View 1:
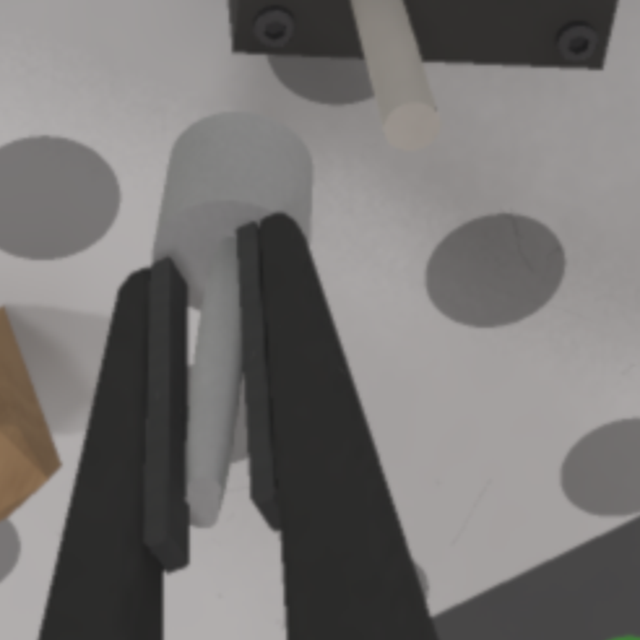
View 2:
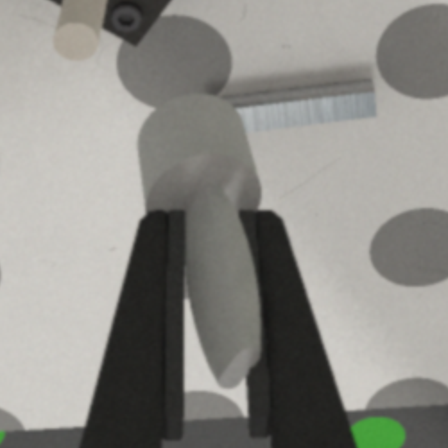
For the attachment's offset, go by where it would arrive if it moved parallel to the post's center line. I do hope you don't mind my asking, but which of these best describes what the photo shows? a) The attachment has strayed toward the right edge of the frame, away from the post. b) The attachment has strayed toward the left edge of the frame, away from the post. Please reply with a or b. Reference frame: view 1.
b
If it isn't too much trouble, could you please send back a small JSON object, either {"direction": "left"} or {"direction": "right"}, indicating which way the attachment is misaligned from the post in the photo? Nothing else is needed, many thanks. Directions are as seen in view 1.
{"direction": "left"}
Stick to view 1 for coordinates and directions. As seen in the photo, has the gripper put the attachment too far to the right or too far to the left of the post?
It has put it too far to the left.
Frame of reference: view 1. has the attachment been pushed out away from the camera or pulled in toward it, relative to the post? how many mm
pulled in toward the camera, 5.7 mm
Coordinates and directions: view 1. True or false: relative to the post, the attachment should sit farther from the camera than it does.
True
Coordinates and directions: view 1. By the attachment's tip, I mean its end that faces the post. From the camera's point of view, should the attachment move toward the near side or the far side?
Toward the far side.
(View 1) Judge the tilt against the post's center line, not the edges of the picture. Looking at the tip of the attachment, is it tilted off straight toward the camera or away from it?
Toward
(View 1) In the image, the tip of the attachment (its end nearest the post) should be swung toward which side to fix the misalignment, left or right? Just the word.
left
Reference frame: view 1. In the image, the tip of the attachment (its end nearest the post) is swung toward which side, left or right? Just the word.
right
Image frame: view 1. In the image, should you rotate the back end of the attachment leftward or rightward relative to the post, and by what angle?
Rightward, 9°
